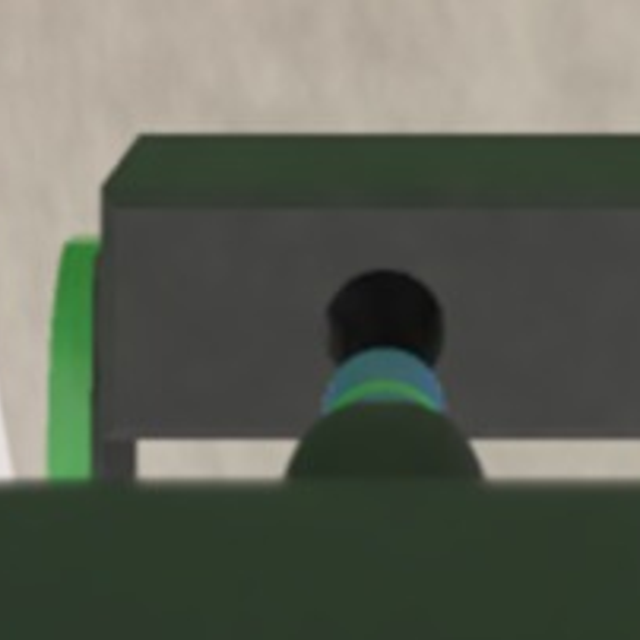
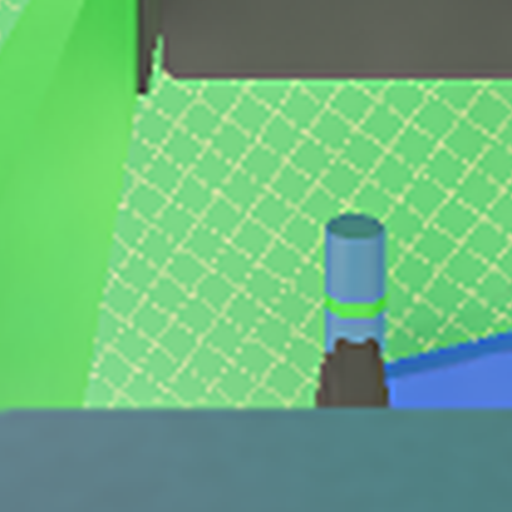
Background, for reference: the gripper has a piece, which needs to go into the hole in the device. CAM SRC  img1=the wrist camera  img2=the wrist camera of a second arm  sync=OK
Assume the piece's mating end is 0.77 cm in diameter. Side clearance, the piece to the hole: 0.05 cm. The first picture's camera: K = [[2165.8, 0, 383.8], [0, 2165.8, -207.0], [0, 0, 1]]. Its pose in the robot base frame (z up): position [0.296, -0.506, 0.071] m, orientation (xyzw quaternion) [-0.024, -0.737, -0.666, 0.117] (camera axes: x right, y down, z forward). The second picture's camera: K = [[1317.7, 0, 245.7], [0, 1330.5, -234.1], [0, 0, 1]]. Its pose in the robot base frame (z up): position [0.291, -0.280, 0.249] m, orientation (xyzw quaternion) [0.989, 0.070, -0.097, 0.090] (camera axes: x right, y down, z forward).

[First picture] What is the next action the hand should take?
It's lined up and straight, so slide it straight in.
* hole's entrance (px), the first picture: (384, 329)
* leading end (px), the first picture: (384, 408)
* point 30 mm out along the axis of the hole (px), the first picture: (384, 452)
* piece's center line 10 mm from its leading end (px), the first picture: (384, 455)
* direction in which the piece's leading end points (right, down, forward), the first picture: [0.00, 0.00, 1.00]
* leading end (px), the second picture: (355, 226)
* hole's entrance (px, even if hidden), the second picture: (356, 59)
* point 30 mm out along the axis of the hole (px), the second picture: (355, 296)
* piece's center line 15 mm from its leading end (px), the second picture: (354, 342)
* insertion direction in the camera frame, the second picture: [0.00, -1.00, -0.08]
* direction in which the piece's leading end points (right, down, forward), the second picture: [0.00, -1.00, -0.08]
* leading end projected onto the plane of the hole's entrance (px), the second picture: (356, 59)
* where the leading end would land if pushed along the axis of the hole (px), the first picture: (384, 327)
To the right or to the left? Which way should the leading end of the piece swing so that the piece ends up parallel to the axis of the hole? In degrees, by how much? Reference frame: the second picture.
0°
